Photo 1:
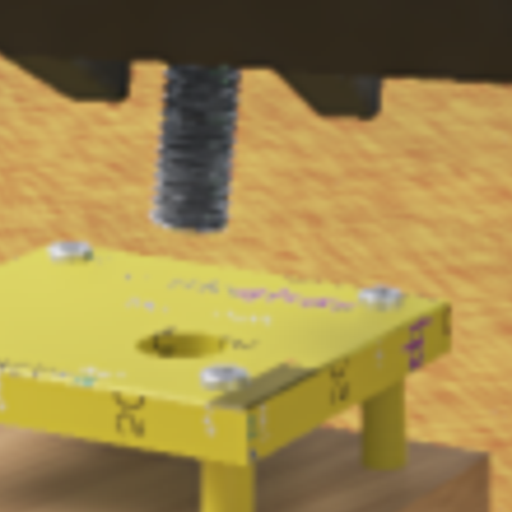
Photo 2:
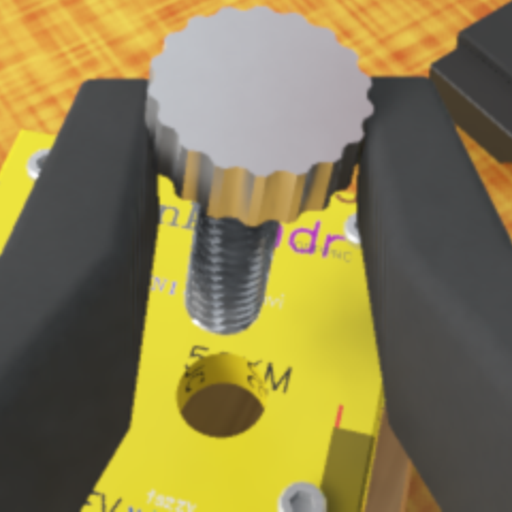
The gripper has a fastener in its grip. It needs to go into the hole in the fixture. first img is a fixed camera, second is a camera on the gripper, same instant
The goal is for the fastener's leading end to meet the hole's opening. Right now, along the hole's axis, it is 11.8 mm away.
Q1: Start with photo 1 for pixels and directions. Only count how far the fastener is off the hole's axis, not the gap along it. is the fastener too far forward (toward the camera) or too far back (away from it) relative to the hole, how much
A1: too far back, 2.8 mm
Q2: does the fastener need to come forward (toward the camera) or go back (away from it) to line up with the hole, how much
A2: forward, 2.8 mm
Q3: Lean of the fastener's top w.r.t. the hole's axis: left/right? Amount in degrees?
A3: right, 7 deg
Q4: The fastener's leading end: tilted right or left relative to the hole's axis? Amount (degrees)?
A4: left, 7 deg
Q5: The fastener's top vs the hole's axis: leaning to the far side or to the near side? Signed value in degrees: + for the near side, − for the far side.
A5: 2
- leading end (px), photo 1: (189, 224)
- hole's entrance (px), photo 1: (182, 345)
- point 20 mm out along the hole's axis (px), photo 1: (174, 149)
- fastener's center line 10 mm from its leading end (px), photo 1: (198, 126)
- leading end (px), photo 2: (223, 302)
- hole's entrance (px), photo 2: (221, 394)
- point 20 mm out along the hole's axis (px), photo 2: (217, 279)
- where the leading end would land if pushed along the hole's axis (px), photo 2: (225, 367)
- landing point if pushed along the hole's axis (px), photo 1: (193, 337)
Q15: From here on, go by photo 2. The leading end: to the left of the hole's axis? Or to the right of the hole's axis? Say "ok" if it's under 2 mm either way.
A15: ok
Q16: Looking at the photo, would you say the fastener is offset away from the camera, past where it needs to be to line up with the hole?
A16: Yes
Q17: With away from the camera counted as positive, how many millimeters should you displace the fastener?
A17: -3.0 mm
